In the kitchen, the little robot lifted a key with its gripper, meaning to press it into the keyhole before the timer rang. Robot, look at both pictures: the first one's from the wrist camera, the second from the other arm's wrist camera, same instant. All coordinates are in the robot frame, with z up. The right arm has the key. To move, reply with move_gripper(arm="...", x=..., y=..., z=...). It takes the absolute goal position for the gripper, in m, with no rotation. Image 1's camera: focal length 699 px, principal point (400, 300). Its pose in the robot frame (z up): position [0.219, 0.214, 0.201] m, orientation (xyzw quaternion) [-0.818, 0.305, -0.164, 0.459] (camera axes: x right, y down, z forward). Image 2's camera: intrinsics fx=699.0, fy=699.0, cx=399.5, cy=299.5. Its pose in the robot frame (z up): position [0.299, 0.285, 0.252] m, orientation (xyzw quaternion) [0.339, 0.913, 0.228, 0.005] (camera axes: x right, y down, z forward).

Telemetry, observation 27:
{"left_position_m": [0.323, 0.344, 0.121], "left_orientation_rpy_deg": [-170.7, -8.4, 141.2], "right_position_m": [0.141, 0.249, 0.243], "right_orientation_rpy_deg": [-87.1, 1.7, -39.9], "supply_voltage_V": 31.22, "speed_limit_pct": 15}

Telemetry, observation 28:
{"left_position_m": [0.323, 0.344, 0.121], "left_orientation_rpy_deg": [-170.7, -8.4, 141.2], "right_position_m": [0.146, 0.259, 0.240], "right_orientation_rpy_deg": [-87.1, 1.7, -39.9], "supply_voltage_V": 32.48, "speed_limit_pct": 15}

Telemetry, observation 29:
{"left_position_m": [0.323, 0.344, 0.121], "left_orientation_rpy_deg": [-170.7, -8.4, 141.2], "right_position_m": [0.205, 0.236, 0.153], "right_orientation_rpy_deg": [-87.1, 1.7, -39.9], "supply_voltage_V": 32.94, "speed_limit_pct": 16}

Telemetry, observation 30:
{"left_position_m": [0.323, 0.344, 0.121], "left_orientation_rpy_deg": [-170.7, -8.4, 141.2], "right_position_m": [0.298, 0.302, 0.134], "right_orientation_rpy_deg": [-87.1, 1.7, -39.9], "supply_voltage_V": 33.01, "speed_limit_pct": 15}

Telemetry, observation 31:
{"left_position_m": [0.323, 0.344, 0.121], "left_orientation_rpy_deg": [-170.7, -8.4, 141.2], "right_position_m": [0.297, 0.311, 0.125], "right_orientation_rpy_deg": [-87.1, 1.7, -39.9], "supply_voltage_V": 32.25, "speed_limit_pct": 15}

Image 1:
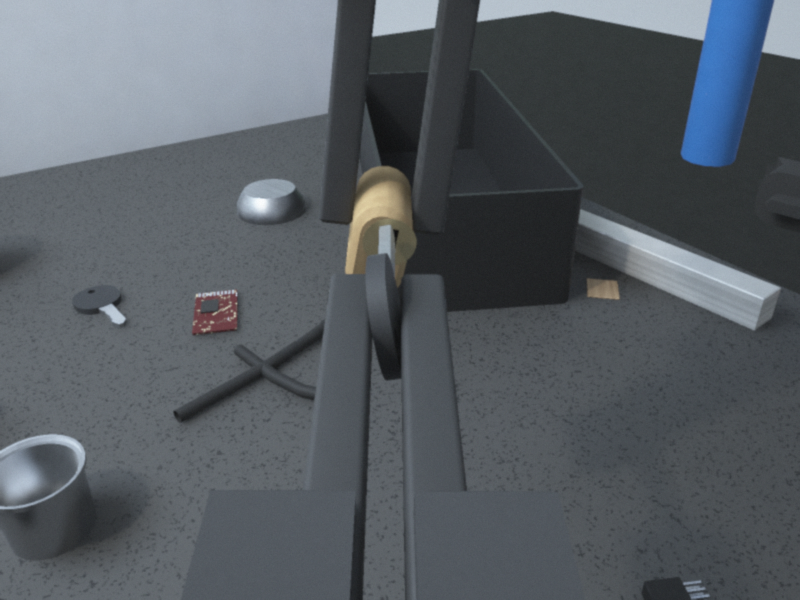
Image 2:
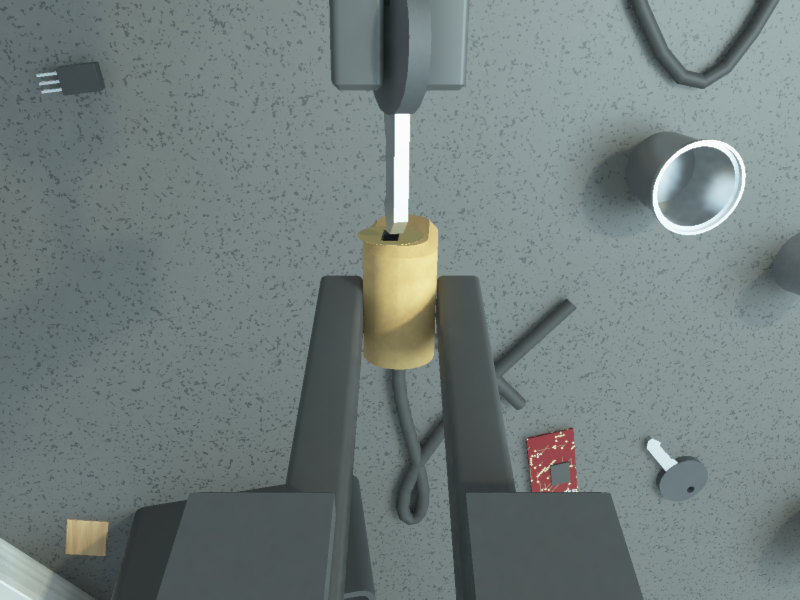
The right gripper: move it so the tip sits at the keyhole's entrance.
move_gripper(arm="right", x=0.298, y=0.312, z=0.121)

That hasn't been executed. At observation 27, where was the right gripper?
[0.141, 0.249, 0.243]
